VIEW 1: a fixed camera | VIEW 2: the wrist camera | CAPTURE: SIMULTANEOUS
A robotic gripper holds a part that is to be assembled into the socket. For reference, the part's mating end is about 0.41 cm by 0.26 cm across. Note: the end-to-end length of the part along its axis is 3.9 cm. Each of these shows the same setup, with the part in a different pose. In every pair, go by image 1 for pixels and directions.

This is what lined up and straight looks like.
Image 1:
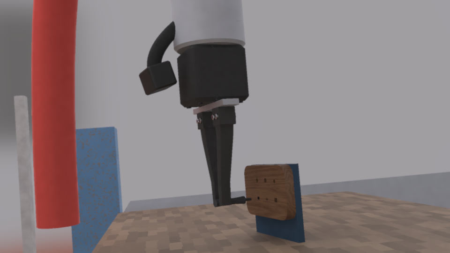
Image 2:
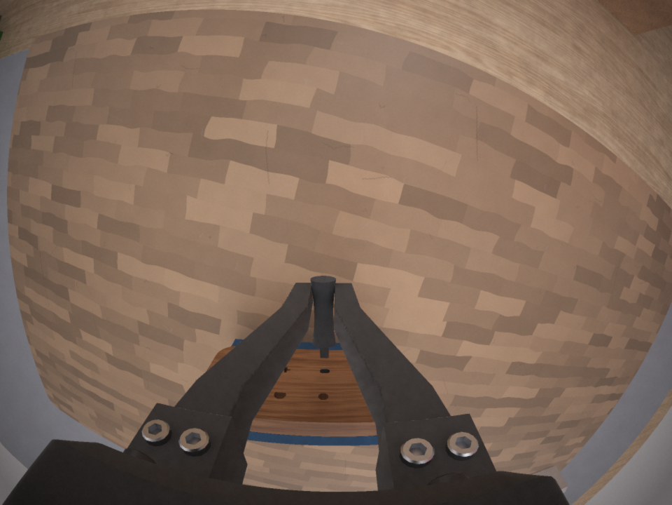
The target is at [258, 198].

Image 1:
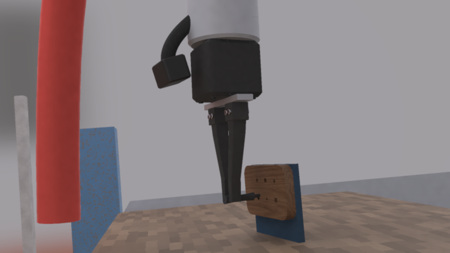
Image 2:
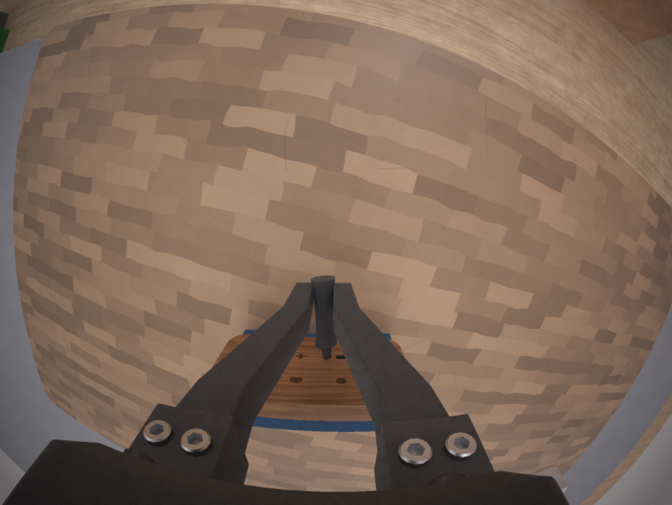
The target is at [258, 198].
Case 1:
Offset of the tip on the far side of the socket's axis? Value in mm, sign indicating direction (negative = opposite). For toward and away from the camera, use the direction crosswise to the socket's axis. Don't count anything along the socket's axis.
-6.5
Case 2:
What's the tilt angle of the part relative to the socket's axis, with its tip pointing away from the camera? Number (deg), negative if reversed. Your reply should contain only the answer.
3
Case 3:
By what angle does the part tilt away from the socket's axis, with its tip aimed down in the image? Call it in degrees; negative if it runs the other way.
0
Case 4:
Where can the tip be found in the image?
[259, 195]
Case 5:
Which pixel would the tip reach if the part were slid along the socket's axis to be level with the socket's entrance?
[260, 195]
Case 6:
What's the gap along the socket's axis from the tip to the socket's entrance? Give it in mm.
1.6 mm
